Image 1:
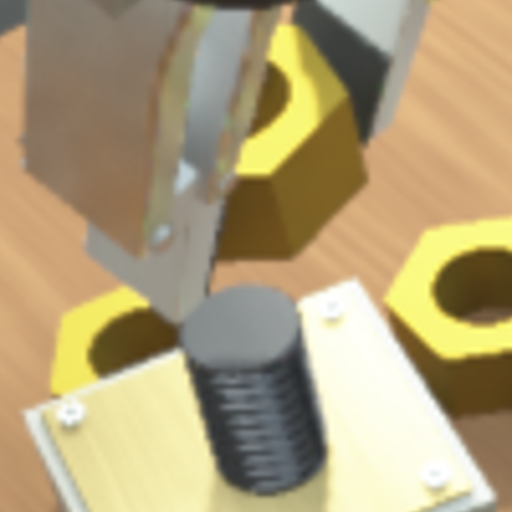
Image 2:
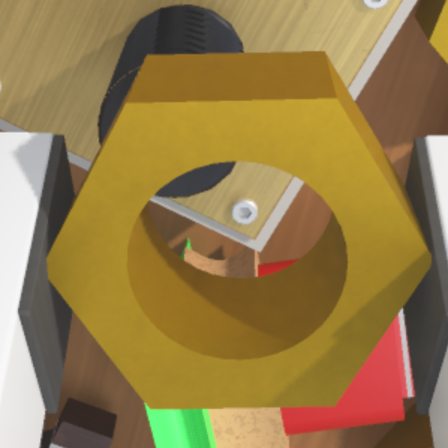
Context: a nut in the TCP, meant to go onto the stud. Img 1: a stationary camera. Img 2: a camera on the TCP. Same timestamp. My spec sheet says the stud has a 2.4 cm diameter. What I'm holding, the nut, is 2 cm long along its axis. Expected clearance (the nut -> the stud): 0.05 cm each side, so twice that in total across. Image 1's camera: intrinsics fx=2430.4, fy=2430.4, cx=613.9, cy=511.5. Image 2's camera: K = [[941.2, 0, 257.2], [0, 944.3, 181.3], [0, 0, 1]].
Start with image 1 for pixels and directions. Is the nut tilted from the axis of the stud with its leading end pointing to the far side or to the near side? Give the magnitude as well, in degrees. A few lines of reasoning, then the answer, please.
If it were straight, the nut would be seen about 48° from end-on
It's seen about 50° from end-on
Its tail end leans 50 - 48 = 2° to the far side, so its leading end points to the near side
=> Near side, 2 deg
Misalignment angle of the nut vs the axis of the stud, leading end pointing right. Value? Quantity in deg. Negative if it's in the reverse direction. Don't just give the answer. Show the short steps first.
Leading end at [248, 188]
10 mm back along its center line: [235, 146]
If it were straight, that would be at [238, 146]
The difference has a component of 2.5 px left
At about 5.73 px/mm, that's 2.5 / 5.73 = 0.4 mm
Its tail end leans asin(0.4 / 10) = 2° that way, so its leading end points right
=> 2
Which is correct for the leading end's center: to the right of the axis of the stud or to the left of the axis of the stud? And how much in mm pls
Right, 7.6 mm
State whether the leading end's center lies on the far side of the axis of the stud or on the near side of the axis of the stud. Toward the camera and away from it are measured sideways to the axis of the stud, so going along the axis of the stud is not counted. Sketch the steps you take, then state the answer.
Image 1: leading end at [248, 188], stud at [240, 326]
Image 2: leading end at [240, 194], stud at [170, 134]
Let g be the gap along the axis, d the offset away from image 1's camera, and s the offset to the right in image 1
s ≈ 7.6 mm
In image 1 it looks 23.5 mm out along the axis: 0.7 g + 0.71 d - 0.01 s = 23.5
In image 2 it looks 6.0 mm out along the axis: 0.39 g - 0.82 d + 0.43 s = 6.0
Solving: g = 25.0 mm, d = 8.6 mm
=> Far side
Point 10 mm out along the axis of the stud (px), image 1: [230, 288]
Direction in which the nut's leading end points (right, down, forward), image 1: [0.11, 0.64, 0.76]
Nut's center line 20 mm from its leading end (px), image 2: [237, 263]
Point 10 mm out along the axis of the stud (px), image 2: [165, 159]
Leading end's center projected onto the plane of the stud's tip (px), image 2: [242, 124]
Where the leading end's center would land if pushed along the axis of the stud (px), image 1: [272, 285]
